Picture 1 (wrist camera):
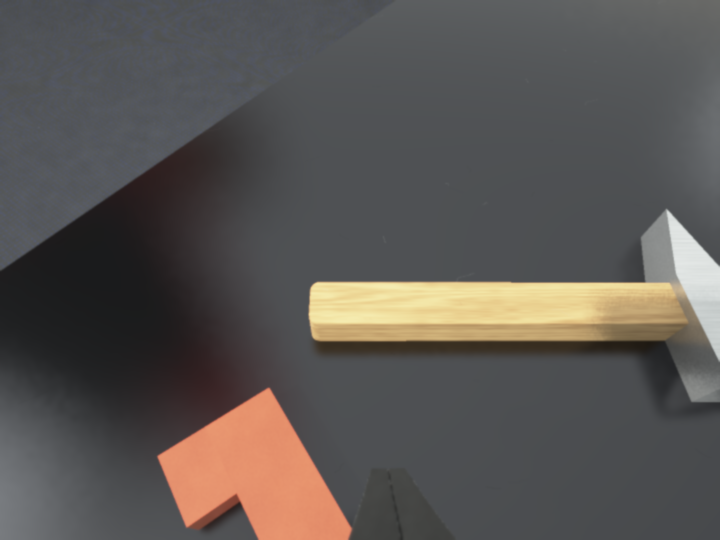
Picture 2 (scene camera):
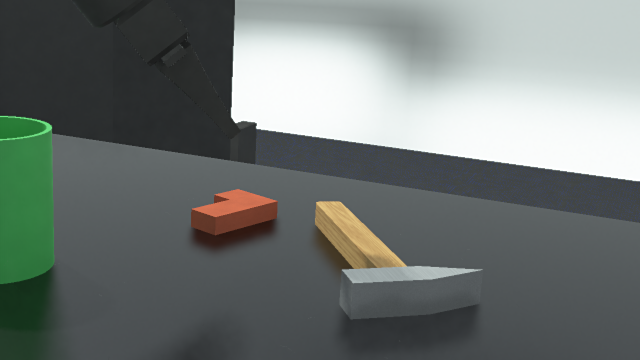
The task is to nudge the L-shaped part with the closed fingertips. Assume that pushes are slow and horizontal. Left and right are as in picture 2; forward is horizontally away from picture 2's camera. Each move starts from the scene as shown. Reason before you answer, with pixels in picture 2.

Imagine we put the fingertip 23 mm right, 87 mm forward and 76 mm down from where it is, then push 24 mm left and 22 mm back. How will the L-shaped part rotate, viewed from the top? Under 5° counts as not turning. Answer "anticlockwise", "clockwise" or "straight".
Center of mass: (234, 211)
Path: (265, 198) to (238, 203)
Looking along the push, its line passes 15 mm right of the center of mass.
Pushing on the right turns it counterclockwise.
Answer: anticlockwise

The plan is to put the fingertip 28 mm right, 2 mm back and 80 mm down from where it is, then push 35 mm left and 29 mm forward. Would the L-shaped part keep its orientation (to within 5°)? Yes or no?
Center of mass: (234, 211)
Path: (265, 232) to (226, 220)
Looking along the push, its line passes 16 mm left of the center of mass.
Pushing on the left turns it clockwise.
Answer: No

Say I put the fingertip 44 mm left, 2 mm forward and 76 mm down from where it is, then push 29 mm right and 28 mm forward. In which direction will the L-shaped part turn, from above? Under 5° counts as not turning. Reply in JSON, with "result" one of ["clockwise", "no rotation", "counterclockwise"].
Center of mass: (234, 211)
Path: (179, 221) to (217, 214)
Looking along the push, its line passes 1 mm right of the center of mass.
That leaves almost no lever to turn it.
Answer: {"result": "no rotation"}
